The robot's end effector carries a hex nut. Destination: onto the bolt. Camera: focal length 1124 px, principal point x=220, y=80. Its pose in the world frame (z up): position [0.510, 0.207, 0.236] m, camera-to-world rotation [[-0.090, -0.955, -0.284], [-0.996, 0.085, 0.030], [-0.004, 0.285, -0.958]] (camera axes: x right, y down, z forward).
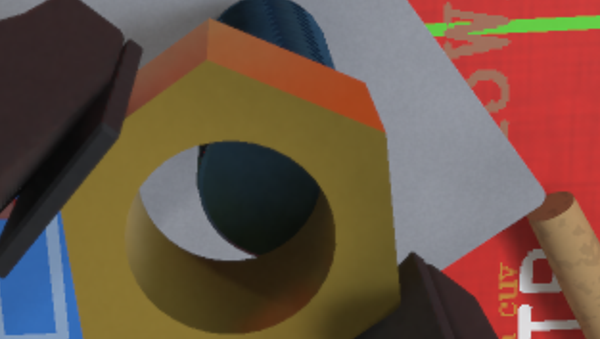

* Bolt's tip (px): x=282, y=185
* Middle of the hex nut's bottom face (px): x=229, y=176
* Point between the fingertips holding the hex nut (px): x=233, y=207
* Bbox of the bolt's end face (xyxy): [203, 110, 361, 258]
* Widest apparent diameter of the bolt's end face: 159 px
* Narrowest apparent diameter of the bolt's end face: 147 px
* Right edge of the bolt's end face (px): x=361, y=180
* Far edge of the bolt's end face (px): x=287, y=257
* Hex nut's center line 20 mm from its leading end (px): x=230, y=238
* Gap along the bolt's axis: 1.5 mm
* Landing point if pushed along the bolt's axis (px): x=229, y=172
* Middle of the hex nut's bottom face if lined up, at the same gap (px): x=282, y=189

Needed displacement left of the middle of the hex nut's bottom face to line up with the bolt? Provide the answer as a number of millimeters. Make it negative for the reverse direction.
-7.0

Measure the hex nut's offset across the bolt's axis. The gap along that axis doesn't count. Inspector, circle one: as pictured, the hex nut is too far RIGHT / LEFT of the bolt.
Left

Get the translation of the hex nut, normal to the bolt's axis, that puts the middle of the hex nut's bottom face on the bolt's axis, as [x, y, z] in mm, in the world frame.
[-2.5, -7.0, 0.0]

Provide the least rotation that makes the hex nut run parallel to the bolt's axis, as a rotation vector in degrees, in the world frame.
[0, 0, 0]

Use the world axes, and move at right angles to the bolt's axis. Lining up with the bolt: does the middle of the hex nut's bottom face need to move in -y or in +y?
-y

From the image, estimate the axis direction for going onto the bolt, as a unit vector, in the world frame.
[0.00, 0.00, -1.00]

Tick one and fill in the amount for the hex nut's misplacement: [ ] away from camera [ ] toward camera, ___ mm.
Toward camera, 2.4 mm

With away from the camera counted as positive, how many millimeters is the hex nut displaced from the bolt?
-2.4 mm
